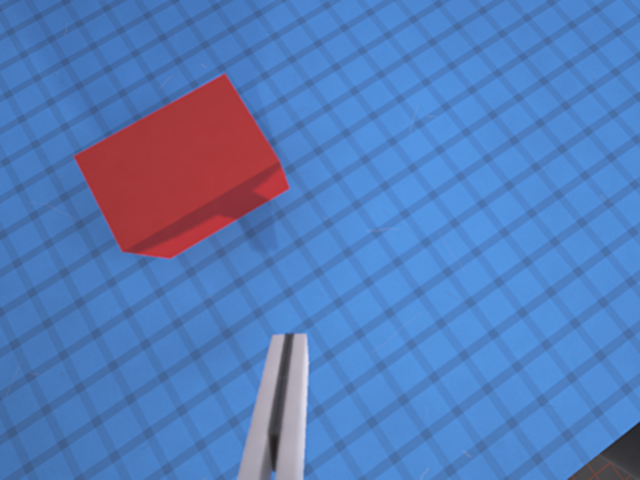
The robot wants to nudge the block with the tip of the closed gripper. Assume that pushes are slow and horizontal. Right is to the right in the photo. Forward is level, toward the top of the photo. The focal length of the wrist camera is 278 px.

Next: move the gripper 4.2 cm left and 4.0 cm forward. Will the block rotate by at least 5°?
Yes.
